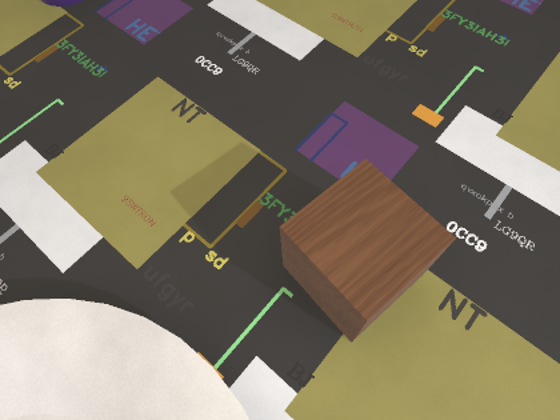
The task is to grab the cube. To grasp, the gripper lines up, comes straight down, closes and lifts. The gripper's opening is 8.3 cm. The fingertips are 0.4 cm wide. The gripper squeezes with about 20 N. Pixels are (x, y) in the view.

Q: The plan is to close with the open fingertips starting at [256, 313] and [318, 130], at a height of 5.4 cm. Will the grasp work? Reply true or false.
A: false
